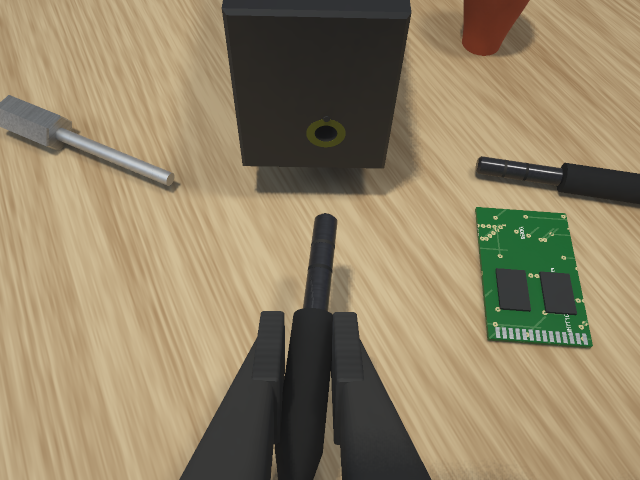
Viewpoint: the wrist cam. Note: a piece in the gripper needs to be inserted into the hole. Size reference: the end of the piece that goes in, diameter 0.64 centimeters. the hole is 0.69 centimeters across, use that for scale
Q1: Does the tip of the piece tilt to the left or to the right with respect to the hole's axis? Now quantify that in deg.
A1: Right, 6°
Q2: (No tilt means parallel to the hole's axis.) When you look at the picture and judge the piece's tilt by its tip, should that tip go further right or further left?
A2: The tip should go further left.
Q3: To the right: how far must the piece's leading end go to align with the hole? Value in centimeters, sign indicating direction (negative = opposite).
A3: 0.00
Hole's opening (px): [325, 133]
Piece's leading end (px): [326, 217]
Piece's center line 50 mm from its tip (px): [304, 397]
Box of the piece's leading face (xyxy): [318, 213, 334, 222]
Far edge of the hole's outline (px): [326, 141]
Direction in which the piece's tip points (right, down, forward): [0.10, -0.83, 0.54]
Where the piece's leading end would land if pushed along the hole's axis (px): [325, 133]
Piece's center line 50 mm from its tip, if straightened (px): [327, 397]
